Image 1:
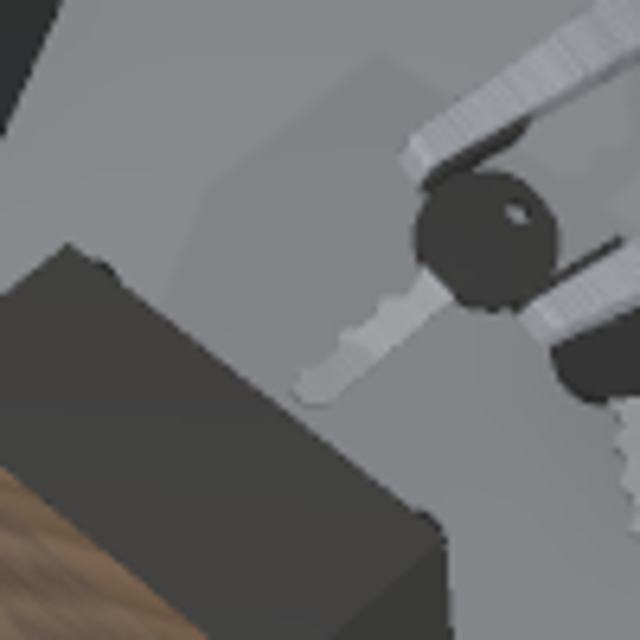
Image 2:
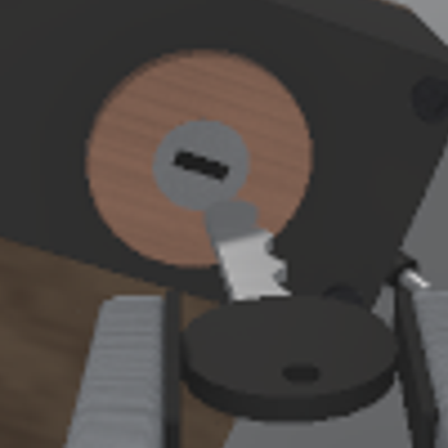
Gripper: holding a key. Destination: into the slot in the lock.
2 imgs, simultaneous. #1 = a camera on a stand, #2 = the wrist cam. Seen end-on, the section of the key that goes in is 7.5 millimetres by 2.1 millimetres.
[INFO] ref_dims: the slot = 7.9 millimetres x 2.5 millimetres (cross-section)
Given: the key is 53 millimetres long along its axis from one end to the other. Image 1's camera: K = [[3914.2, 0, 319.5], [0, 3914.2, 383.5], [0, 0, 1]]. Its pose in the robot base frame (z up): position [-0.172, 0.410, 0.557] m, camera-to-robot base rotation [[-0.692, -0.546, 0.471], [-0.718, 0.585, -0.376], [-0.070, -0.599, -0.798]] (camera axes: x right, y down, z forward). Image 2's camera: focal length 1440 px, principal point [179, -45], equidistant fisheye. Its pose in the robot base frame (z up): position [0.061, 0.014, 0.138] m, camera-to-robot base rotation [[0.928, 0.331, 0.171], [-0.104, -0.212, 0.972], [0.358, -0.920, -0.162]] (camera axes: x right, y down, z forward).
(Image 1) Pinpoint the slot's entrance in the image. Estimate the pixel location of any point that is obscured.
[258, 448]
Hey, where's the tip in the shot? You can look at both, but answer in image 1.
[297, 398]
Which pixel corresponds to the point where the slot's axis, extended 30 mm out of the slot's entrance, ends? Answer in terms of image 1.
[398, 331]
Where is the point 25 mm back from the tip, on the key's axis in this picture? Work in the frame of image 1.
[412, 302]
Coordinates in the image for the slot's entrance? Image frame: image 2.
[201, 165]
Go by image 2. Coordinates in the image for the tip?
[229, 206]
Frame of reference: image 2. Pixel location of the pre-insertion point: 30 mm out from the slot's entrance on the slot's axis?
[234, 254]
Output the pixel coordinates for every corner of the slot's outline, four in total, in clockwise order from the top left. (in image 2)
[178, 148], [230, 165], [224, 181], [171, 164]
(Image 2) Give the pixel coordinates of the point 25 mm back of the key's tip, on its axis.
[261, 287]
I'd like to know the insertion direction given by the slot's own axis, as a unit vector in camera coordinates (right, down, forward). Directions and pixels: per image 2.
[-0.12, -0.22, 0.97]
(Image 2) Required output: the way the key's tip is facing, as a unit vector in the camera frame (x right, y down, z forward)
[-0.12, -0.22, 0.97]
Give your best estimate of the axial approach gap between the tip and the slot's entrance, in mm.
10.9 mm
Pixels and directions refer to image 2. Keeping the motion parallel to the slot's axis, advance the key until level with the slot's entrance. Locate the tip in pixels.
[217, 176]
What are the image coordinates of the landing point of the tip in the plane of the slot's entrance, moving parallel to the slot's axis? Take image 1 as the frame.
[246, 441]
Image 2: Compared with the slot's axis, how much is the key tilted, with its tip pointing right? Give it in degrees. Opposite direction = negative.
0
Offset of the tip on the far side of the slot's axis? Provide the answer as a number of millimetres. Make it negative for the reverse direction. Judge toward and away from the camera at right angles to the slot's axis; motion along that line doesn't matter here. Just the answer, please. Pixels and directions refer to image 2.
2.4
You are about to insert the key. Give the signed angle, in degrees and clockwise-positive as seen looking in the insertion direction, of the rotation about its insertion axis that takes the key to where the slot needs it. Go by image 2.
+22°
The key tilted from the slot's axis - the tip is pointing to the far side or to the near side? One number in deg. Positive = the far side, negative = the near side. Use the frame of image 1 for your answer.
0
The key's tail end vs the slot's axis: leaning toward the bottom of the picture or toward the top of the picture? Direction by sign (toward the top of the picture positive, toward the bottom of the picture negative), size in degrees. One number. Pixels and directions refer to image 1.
0
